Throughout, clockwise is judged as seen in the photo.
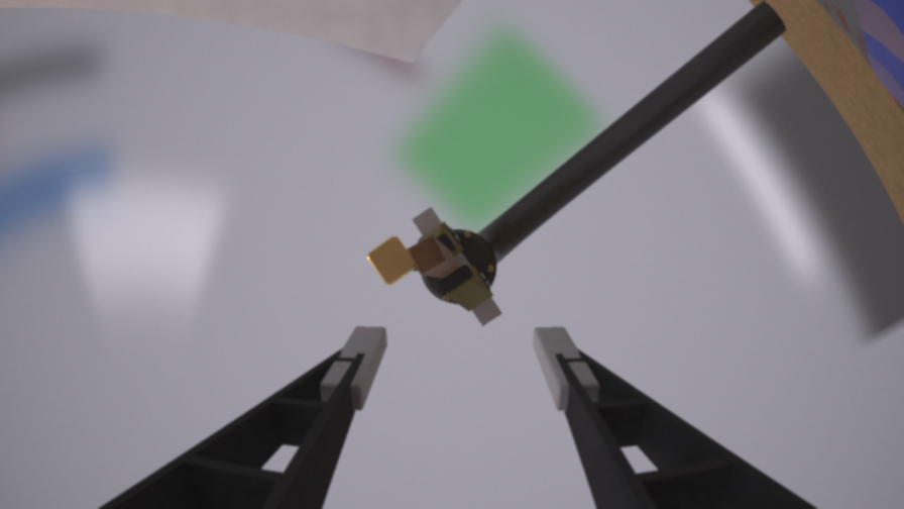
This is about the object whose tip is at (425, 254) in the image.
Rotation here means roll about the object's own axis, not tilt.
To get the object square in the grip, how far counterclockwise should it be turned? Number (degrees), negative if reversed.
5
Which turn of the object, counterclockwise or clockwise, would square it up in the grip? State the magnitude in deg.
Counterclockwise, 5°
